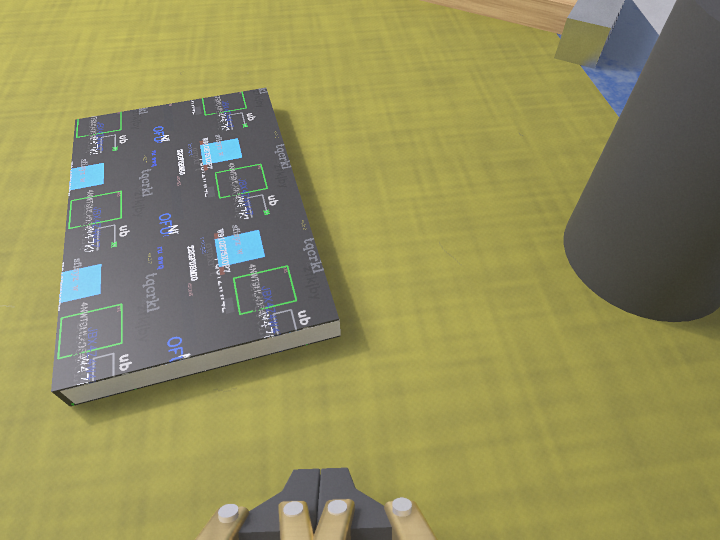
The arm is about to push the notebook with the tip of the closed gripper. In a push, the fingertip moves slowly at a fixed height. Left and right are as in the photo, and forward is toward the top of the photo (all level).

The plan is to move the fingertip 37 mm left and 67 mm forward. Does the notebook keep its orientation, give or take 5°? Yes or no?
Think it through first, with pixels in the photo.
The push goes from (321, 495) to (227, 294).
In the photo, it goes mostly up.
The center of mass is at (189, 212).
The push's line passes through the center of mass.
Pushing up, through the center of mass, slides it with almost no turn.
Answer: Yes
